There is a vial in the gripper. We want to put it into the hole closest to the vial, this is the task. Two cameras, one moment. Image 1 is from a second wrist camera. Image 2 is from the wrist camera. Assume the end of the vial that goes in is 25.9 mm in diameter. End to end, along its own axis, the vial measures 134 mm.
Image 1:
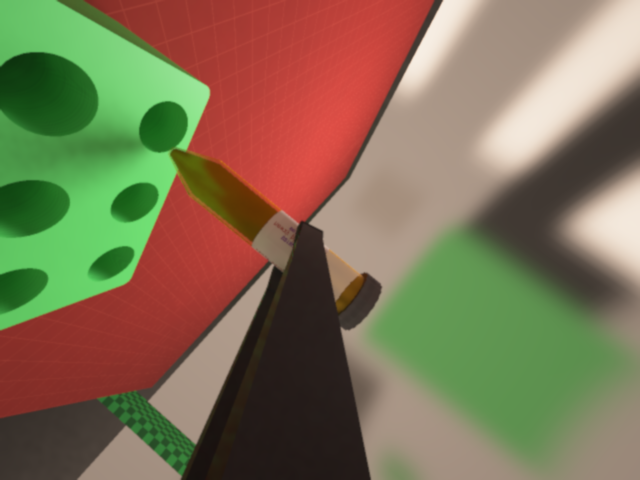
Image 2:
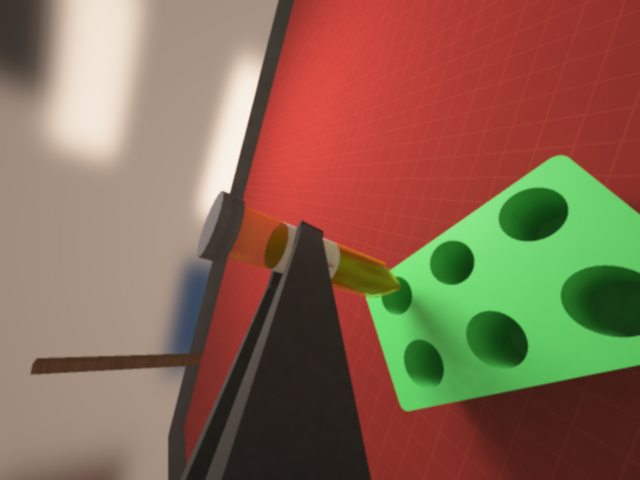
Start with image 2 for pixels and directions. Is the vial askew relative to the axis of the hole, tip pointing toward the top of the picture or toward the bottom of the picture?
down
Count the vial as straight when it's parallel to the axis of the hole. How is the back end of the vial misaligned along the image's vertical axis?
Tilted up
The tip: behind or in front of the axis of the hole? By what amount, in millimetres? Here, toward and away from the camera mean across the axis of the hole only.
6 mm in front
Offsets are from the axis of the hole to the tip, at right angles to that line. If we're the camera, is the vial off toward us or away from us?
toward us
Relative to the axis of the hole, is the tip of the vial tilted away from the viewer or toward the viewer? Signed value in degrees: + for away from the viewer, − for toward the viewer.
1
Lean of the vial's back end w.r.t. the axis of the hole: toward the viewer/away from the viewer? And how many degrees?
1 deg toward
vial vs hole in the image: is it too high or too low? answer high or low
high
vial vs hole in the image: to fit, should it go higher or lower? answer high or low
low
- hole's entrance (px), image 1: [165, 128]
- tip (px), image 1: [173, 151]
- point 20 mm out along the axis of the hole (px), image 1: [193, 149]
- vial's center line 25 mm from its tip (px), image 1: [208, 180]
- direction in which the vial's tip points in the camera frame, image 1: [-0.77, -0.63, -0.01]
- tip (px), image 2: [396, 286]
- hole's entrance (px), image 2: [395, 295]
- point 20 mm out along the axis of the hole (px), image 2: [377, 293]
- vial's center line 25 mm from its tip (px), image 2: [373, 278]
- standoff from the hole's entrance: 8 mm
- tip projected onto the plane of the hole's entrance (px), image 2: [403, 287]
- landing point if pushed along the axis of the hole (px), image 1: [162, 144]
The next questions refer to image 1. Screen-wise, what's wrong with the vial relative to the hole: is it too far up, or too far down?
It's too far down on the screen.
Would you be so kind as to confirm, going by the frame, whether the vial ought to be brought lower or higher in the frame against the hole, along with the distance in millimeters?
Higher, 8 mm
